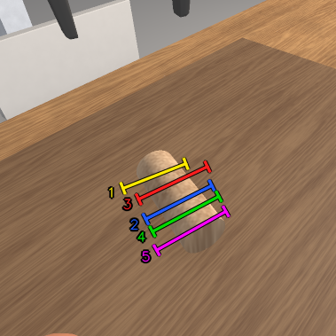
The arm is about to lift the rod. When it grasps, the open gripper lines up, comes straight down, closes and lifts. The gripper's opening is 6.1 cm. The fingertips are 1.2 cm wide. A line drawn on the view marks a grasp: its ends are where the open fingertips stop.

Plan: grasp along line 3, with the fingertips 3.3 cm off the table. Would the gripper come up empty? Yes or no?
Yes
